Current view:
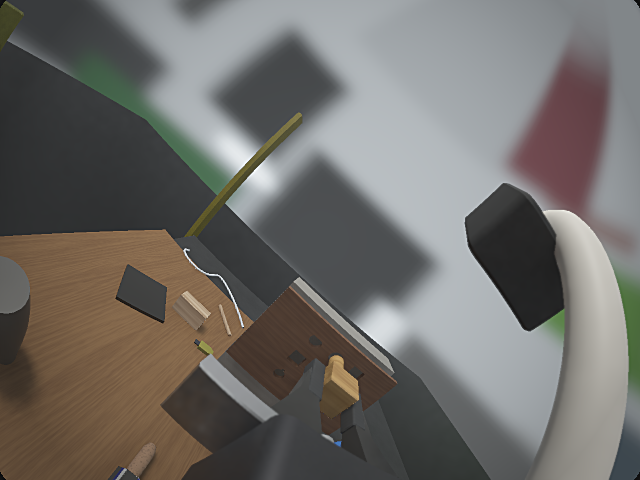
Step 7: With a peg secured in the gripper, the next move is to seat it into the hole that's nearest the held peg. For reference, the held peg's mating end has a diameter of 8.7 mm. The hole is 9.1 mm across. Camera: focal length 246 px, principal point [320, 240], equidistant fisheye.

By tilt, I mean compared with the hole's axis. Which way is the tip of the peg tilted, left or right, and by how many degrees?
Right, 2 degrees
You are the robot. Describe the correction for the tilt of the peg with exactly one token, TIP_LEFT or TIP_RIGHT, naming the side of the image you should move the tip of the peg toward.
TIP_LEFT
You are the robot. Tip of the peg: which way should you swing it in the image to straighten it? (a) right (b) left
b
